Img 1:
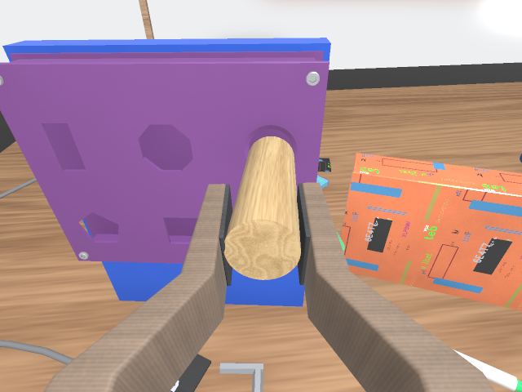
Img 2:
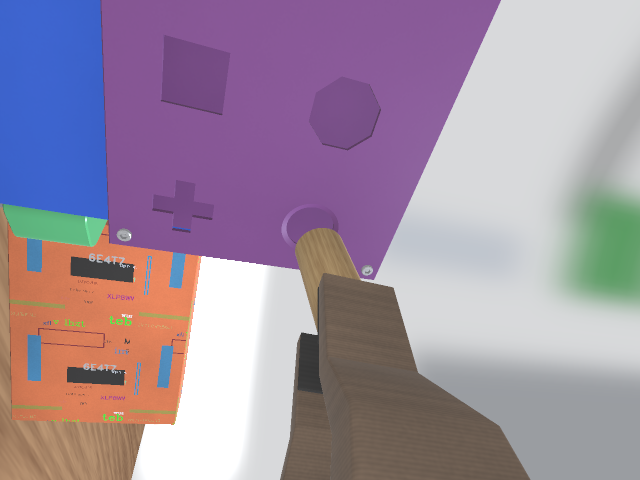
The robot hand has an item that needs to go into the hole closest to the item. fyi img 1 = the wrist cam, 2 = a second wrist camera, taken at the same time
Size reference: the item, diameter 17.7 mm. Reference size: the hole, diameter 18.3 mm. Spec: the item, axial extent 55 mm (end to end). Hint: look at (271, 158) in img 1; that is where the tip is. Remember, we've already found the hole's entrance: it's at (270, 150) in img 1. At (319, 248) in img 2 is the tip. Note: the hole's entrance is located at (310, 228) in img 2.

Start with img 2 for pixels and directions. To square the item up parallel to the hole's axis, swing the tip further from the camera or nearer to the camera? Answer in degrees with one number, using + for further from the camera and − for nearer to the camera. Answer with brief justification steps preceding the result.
If it were straight, the item would be seen about 37° from end-on
It's seen about 38° from end-on
Its back end leans 38 - 37 = 1° further from the camera, so its tip points nearer to the camera
=> +1
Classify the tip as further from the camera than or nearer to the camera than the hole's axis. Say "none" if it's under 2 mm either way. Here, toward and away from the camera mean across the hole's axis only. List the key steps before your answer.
Img 2: tip at (319, 248), hole at (310, 228)
Img 1: tip at (271, 158), hole at (270, 150)
Let g be the gap along the axis, d the offset away from img 2's camera, and s the offset to the right in img 2
s ≈ 1.9 mm
In img 2 it looks 7.5 mm out along the axis: 0.55 g + 0.83 d - 0.01 s = 7.5
In img 1 it looks 3.1 mm out along the axis: 0.45 g - 0.4 d - 0.8 s = 3.1
Solving: g = 11.5 mm, d = 1.4 mm
=> none
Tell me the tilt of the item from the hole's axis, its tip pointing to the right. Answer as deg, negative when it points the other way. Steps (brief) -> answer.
Tip at (319, 248)
10 mm back along its center line: (325, 265)
If it were straight, that would be at (322, 265)
The difference has a component of 2.9 px to the right
At about 2.93 px/mm, that's 2.9 / 2.93 = 1.0 mm
Its back end leans asin(1.0 / 10) = 6° that way, so its tip points to the left
=> -6
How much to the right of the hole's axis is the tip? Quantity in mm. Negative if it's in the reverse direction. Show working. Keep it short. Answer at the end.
Tip at (319, 248), hole at (310, 228)
Gap along the axis ≈ 11.4 mm
Pushed straight in, it lands at (315, 231)
Its miss has a component of 4.9 px to the right
Scale that way ≈ 2.59 px/mm
Offset = 4.9 / 2.59 = 1.9 mm
=> +1.9
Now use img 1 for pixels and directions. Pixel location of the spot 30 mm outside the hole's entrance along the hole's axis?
(268, 190)
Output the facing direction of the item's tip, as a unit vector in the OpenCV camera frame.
[0.07, -0.49, 0.87]
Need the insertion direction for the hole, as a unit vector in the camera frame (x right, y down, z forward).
[0.05, -0.58, 0.81]
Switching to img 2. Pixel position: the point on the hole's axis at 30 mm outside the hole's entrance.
(319, 279)
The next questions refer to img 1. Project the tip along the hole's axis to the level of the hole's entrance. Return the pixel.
(271, 145)
